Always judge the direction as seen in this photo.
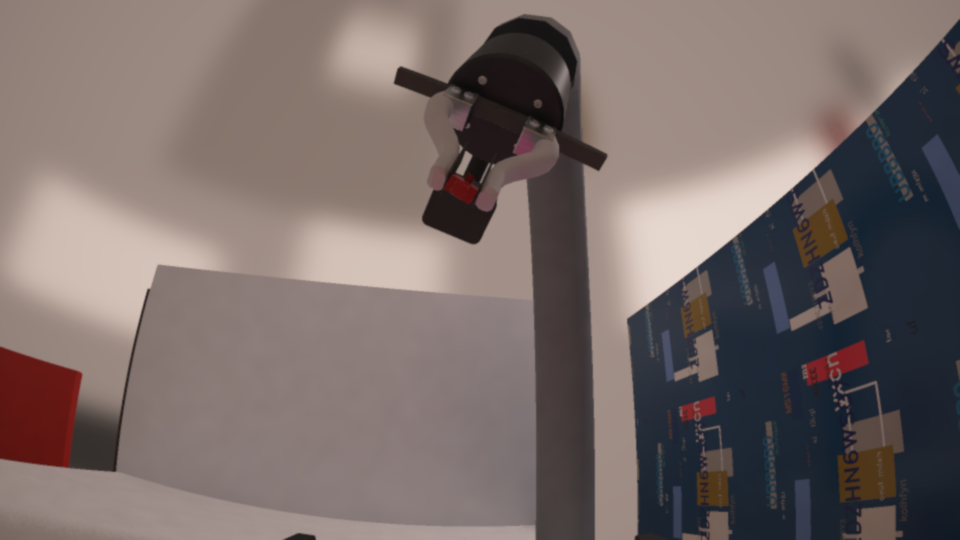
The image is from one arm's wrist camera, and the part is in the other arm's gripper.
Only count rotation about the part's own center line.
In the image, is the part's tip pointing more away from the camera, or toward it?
toward
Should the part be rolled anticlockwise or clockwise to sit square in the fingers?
anticlockwise
